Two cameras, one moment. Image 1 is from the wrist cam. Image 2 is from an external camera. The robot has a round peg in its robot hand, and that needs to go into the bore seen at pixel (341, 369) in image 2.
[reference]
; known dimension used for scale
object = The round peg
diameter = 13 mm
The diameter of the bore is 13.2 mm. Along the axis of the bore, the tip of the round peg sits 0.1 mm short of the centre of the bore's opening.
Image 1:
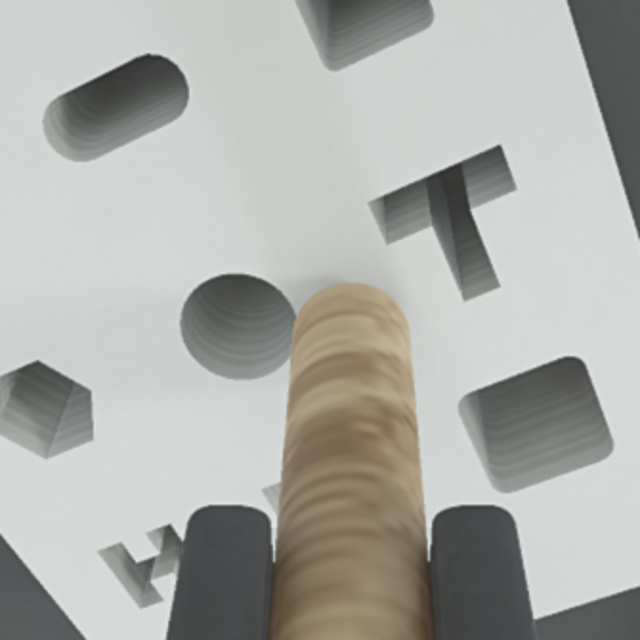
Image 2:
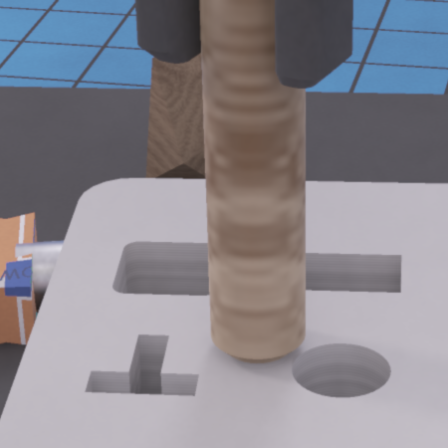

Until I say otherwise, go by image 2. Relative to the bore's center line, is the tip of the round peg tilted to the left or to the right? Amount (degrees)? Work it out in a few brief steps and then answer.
Tip at (258, 345)
30 mm back along its center line: (254, 148)
If it were straight, that would be at (254, 148)
The difference has a component of 0.0 px to the left
At about 7.81 px/mm, that's 0.0 / 7.81 = 0.0 mm
Its rear end leans asin(0.0 / 30) = 0° that way
Answer: 0 degrees
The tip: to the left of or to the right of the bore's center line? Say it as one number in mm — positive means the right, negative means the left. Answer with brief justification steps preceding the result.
Tip at (258, 345), bore at (341, 369)
Gap along the axis ≈ 0.1 mm
Pushed straight in, it lands at (258, 346)
Its miss has a component of 82.8 px to the left
Scale that way ≈ 7.41 px/mm
Offset = 82.8 / 7.41 = 11.2 mm
Answer: -11.2
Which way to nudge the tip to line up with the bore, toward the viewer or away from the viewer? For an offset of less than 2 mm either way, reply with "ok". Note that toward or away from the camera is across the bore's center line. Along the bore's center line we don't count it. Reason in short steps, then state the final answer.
Image 2: tip at (258, 345), bore at (341, 369)
Image 1: tip at (351, 328), bore at (239, 328)
Let g be the gap along the axis, d the offset away from image 2's camera, and s the offset to the right in image 2
s ≈ -11.2 mm
In image 2 it looks 3.1 mm out along the axis: 0.84 g + 0.55 d + 0.02 s = 3.1
In image 1 it looks 12.3 mm across the axis (right is positive): 0.63 d - 0.77 s = 12.3
Solving: g = 0.1 mm, d = 5.8 mm
Answer: Toward
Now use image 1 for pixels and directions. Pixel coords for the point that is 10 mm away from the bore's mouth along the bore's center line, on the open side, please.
(231, 372)
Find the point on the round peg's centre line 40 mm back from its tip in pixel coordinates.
(351, 549)
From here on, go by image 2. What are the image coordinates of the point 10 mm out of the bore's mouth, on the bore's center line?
(342, 305)
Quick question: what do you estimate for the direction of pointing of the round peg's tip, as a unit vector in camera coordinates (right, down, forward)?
[0.04, 0.86, 0.51]
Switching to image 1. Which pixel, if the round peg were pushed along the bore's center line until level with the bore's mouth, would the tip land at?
(351, 327)
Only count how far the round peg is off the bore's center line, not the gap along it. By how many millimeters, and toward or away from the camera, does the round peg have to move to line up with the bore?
1.4 mm away from the camera.
